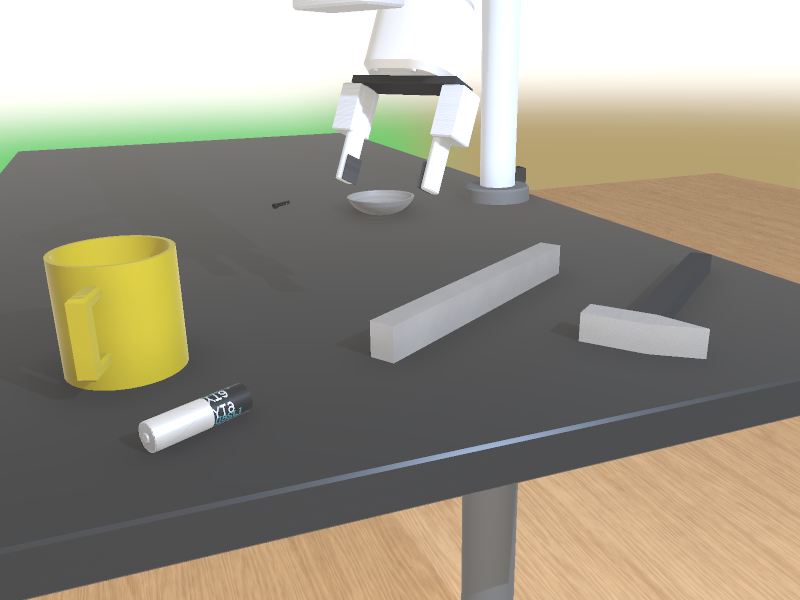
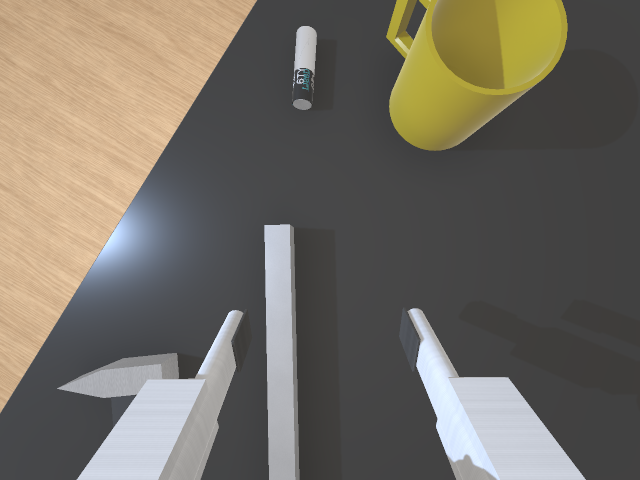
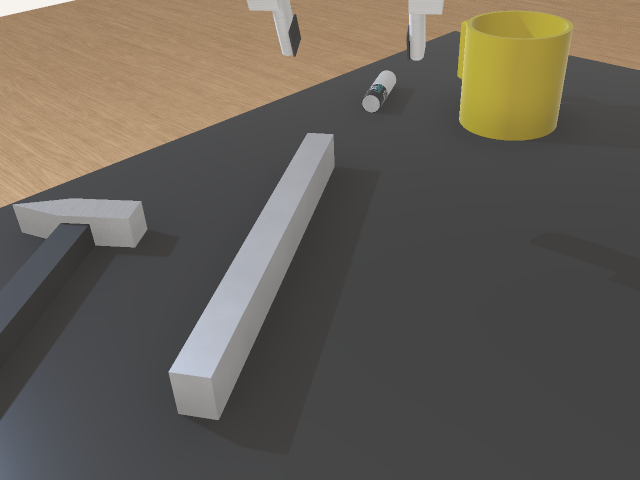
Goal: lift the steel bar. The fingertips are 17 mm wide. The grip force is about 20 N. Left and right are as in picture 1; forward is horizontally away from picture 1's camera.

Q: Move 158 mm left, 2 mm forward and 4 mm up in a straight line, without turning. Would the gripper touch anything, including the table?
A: No
